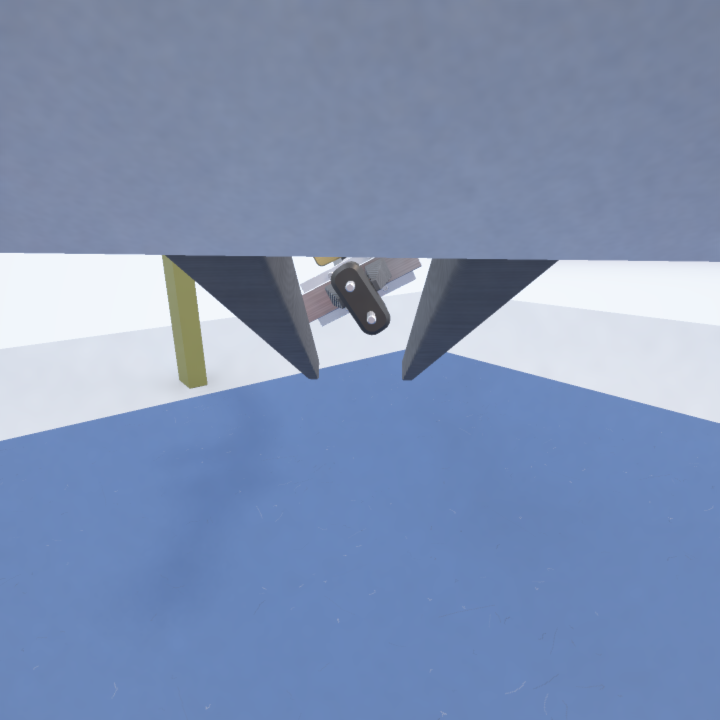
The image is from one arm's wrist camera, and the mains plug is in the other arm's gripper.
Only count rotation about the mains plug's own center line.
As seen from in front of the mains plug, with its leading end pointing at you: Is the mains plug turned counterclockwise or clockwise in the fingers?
counterclockwise
